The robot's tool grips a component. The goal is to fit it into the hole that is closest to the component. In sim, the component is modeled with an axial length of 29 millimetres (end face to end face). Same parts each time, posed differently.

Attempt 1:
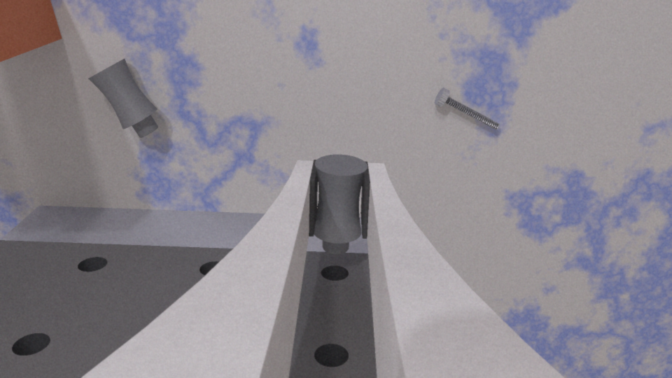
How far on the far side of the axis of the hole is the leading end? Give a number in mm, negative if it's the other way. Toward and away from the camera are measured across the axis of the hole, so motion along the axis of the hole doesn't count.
2.1
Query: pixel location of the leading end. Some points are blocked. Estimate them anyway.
(335, 247)
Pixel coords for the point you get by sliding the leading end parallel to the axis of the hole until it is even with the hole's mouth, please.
(334, 269)

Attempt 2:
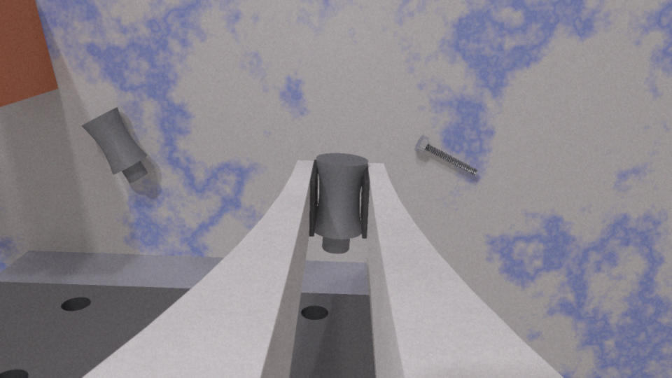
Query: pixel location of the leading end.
(335, 248)
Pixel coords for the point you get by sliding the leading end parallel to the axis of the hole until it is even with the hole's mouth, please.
(333, 313)

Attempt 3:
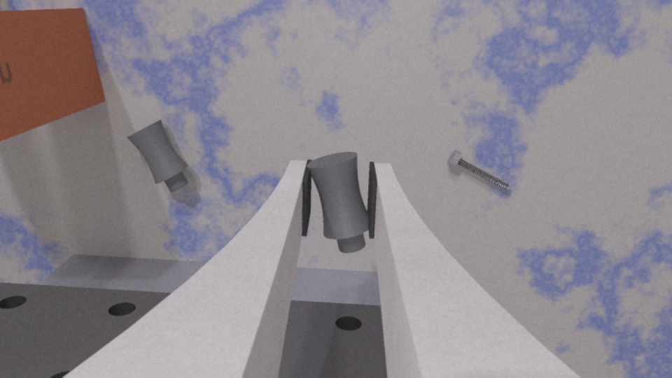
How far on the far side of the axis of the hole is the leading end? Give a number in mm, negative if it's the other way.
-4.7
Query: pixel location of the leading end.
(352, 247)
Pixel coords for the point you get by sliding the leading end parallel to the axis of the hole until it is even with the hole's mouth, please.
(348, 331)

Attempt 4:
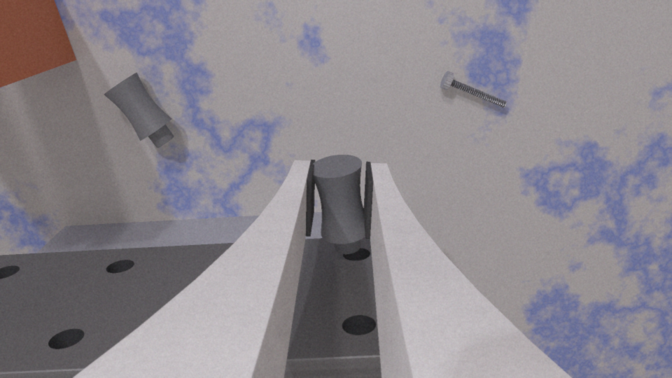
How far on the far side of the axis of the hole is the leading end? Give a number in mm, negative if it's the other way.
-1.8
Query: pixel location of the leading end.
(347, 246)
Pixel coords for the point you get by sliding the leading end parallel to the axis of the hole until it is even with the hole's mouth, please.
(348, 257)

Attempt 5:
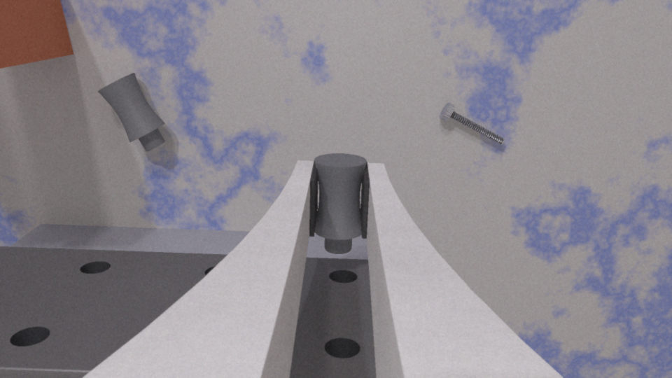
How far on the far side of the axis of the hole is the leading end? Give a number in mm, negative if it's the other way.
2.7
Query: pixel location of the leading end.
(338, 248)
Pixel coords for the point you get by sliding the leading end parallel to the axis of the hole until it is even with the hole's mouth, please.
(337, 272)

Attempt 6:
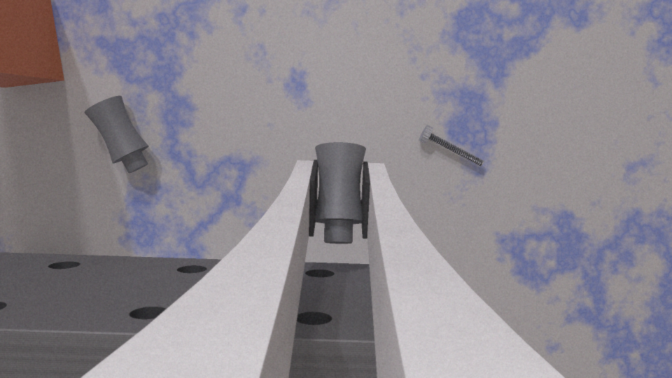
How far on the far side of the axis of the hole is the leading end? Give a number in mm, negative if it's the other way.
-2.3
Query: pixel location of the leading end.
(338, 242)
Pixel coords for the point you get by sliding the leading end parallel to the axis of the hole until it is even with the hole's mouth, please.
(337, 275)

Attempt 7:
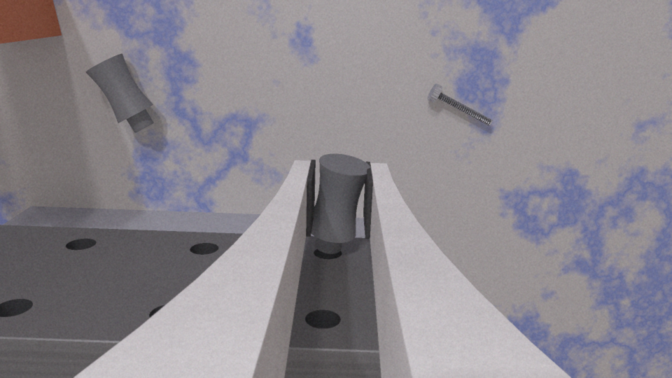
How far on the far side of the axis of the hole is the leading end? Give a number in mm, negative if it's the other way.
1.8
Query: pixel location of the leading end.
(327, 246)
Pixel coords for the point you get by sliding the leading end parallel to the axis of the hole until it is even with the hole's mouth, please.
(327, 250)

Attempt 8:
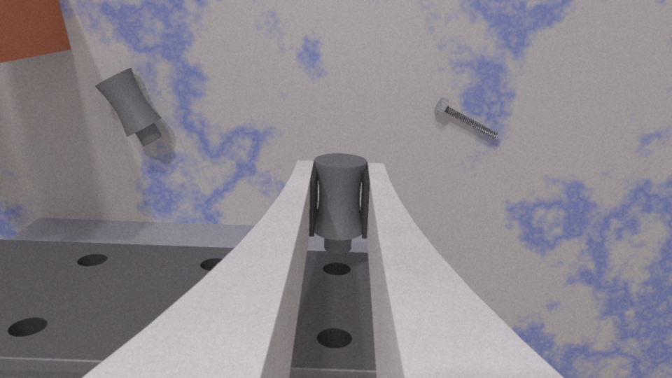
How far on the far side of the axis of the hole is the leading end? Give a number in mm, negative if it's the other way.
0.0
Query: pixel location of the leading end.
(337, 248)
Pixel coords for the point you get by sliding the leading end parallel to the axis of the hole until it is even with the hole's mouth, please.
(336, 268)
